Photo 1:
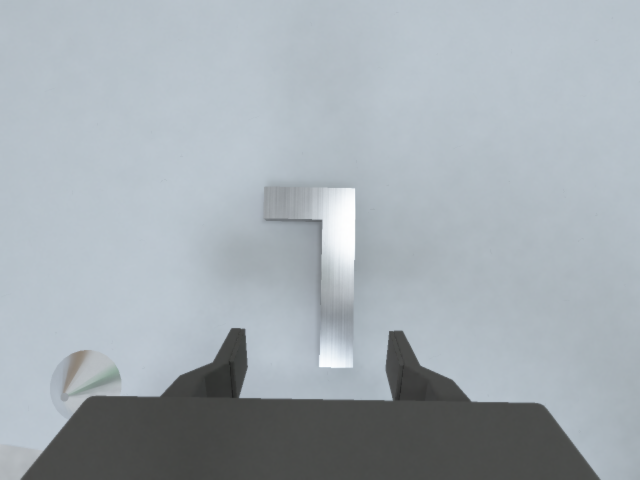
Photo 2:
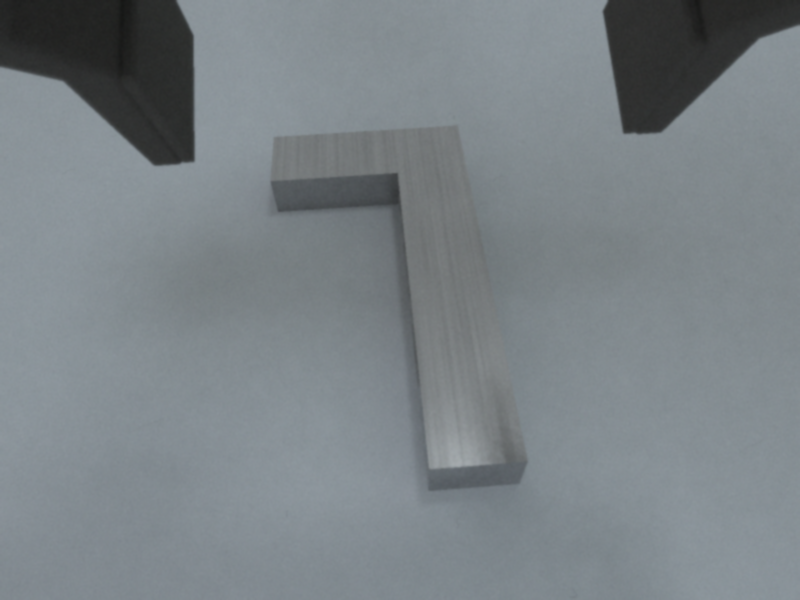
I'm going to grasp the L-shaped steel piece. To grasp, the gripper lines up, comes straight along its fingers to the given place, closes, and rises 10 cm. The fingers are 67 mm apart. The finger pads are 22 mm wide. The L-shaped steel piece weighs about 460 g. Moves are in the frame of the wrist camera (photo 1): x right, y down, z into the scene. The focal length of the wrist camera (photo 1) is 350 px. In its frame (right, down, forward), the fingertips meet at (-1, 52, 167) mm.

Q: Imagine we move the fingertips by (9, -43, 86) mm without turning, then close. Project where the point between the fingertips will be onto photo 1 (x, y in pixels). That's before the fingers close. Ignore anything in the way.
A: (329, 252)

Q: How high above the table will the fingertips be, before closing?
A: 15 mm

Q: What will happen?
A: It's held firmly, and lifts cleanly.

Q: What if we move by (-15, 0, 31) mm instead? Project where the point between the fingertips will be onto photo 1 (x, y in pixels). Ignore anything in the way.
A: (290, 332)

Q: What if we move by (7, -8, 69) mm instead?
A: (327, 305)

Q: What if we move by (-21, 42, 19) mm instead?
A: (277, 416)

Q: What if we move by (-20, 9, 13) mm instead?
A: (277, 359)

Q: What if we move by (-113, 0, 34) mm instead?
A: (120, 330)

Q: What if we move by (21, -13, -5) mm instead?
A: (361, 324)

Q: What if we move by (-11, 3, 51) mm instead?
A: (300, 328)

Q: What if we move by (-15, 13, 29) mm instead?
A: (291, 356)
